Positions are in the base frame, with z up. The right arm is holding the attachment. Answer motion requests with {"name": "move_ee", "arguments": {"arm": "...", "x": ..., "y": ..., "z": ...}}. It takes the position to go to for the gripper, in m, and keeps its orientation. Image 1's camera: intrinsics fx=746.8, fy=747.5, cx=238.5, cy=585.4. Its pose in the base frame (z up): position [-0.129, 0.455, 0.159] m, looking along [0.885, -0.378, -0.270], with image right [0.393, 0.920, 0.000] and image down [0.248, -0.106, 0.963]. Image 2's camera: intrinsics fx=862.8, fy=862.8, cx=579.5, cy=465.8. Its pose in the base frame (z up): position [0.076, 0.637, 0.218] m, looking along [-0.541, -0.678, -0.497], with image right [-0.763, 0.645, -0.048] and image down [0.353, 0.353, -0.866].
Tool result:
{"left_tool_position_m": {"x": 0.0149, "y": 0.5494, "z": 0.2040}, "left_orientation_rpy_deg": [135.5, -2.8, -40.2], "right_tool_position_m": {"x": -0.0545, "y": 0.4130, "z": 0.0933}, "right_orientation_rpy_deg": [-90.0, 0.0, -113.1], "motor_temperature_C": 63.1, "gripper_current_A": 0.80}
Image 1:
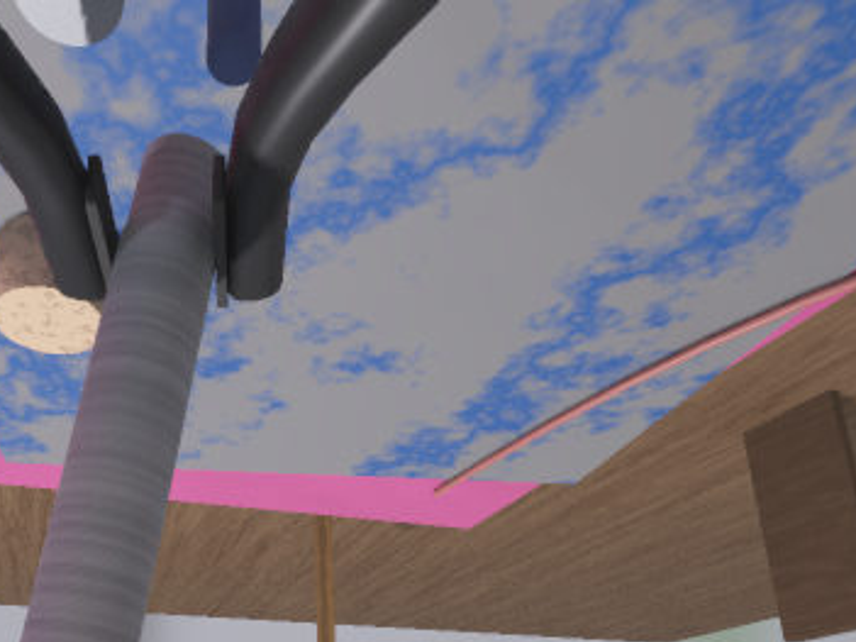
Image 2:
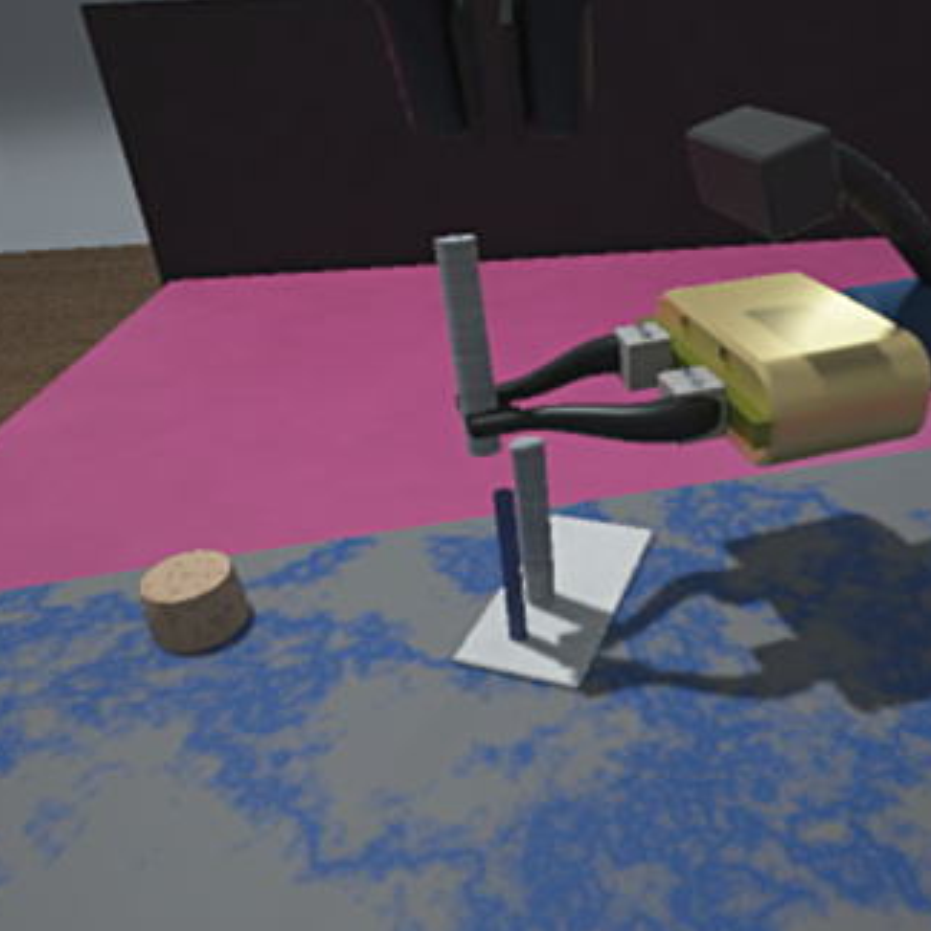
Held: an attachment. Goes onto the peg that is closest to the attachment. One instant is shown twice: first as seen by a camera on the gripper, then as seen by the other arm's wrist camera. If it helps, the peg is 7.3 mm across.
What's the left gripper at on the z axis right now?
0.2040
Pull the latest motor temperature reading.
63.1 C
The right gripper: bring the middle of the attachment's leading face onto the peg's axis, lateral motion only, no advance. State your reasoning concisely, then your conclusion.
Now at {"x": -0.0545, "y": 0.4130, "z": 0.0933}
Move by {"x": -0.0009, "y": 0.0071, "z": 0.0000}
x: -0.0545 - 0.0009 = -0.0554
y: 0.4130 + 0.0071 = 0.4201
z: 0.0933 + 0.0000 = 0.0933
Answer: {"name": "move_ee", "arguments": {"arm": "right", "x": -0.0554, "y": 0.4201, "z": 0.0933}}
